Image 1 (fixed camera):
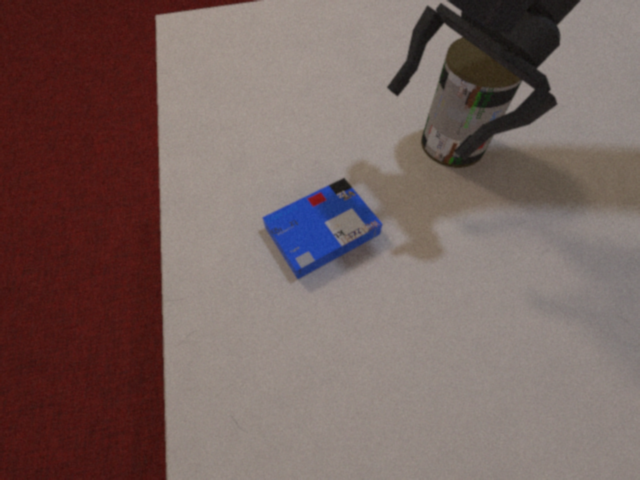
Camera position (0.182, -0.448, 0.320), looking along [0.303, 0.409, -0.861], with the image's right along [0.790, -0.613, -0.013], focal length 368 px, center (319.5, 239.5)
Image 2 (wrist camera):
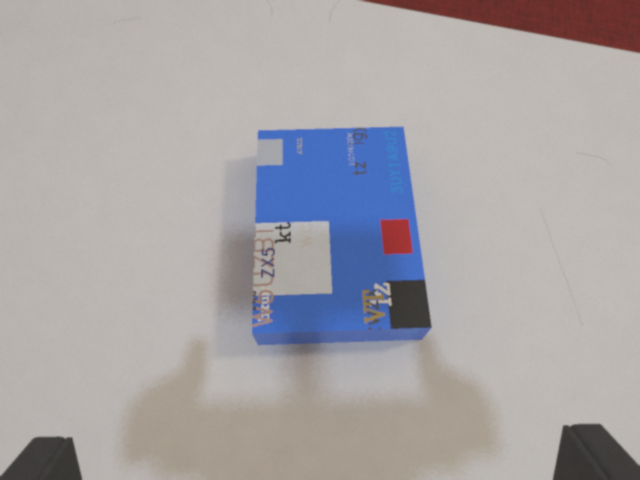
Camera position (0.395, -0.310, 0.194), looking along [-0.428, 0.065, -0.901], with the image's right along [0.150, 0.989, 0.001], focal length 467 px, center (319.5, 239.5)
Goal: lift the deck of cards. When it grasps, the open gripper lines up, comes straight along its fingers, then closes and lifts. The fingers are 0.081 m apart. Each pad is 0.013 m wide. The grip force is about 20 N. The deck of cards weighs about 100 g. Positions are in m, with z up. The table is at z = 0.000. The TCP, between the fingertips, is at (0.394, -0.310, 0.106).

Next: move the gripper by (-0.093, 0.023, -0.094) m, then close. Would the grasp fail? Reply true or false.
false

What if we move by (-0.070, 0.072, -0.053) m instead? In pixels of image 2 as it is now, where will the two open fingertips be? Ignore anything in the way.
(379, 207) and (612, 202)

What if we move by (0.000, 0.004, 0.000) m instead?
(104, 462) and (579, 450)
